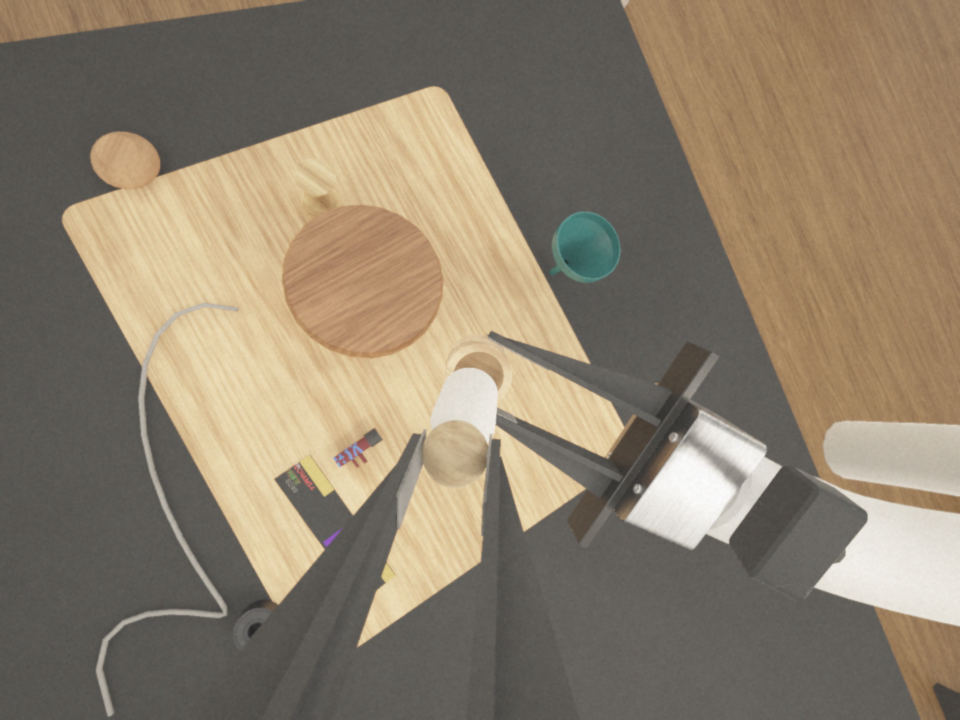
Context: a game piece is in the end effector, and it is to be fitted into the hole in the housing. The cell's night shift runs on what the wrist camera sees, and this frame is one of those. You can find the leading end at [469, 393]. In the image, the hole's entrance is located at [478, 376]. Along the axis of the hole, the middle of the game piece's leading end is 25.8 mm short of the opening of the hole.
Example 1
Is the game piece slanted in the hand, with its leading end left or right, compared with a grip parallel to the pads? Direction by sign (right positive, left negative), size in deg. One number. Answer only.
0
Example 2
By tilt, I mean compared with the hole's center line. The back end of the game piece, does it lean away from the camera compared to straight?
Yes
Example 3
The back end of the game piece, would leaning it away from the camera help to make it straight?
No
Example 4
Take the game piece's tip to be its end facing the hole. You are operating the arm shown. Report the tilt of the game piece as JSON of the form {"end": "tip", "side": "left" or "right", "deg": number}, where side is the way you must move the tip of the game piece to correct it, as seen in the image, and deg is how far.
{"end": "tip", "side": "left", "deg": 6}
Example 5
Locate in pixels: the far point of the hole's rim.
[480, 400]
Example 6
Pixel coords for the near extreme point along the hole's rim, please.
[476, 351]
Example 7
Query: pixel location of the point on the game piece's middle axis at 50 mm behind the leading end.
[455, 455]
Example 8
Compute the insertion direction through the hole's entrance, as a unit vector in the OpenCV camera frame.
[-0.03, -0.24, 0.97]
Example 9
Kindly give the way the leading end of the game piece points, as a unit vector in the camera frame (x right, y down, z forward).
[0.07, -0.30, 0.95]
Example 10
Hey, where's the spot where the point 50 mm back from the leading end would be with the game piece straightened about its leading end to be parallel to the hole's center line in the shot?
[471, 445]
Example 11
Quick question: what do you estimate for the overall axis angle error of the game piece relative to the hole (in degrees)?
7 degrees
